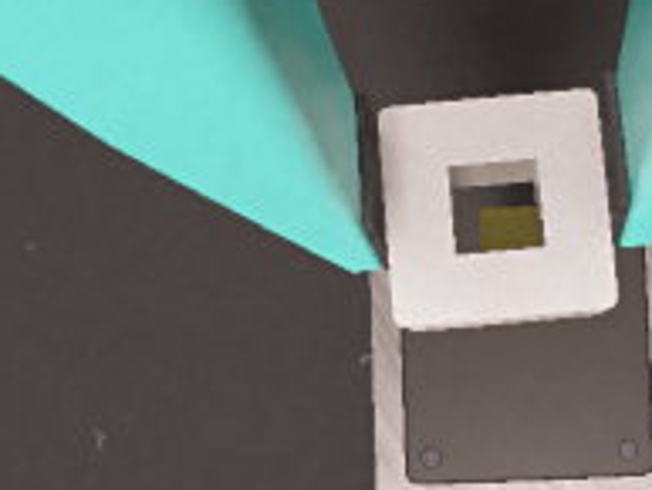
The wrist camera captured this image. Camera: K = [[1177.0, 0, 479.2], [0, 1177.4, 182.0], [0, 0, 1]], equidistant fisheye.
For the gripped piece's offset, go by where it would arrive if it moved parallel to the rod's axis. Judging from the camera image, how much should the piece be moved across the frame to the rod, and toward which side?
1.9 mm toward the right
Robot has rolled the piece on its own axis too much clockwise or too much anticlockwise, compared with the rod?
anticlockwise
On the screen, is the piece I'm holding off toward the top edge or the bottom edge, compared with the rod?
top
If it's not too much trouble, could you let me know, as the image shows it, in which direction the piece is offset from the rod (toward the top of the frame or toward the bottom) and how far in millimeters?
Toward the top of the frame, 1.1 mm
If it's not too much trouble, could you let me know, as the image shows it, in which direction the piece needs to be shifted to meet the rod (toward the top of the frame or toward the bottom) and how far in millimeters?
Toward the bottom of the frame, 1.1 mm
